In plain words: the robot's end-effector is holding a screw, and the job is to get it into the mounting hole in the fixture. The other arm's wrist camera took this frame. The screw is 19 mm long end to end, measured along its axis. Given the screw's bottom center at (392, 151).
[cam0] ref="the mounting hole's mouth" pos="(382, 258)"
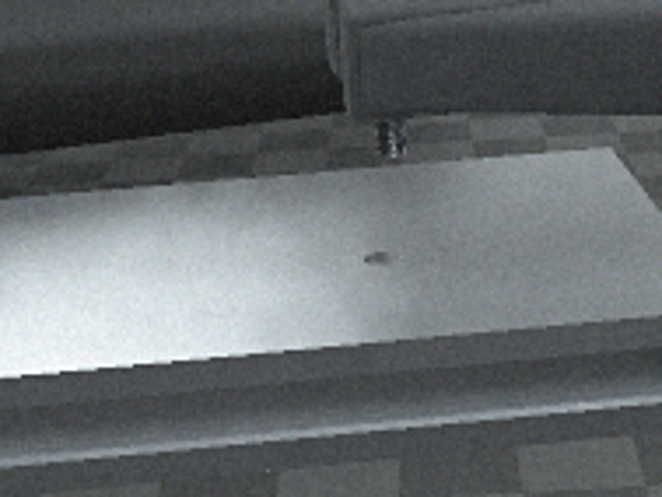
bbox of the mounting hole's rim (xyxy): [363, 251, 400, 264]
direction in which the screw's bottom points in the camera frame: [0.04, 0.84, 0.54]
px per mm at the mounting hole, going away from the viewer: 2.7
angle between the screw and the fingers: 90°
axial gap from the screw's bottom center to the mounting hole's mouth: 13 mm
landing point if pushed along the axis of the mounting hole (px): (398, 250)

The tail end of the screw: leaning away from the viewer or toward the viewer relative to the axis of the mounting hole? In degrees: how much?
Hard to tell from this view: somewhere between 27° toward and 2° away. A closer look or another angle would help.

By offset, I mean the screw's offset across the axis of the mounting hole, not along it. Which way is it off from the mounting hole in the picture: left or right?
Right

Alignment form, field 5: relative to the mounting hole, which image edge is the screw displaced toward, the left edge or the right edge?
Right edge

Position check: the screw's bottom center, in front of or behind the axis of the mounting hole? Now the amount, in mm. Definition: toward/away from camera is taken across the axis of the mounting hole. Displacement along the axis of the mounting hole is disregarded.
3 mm behind
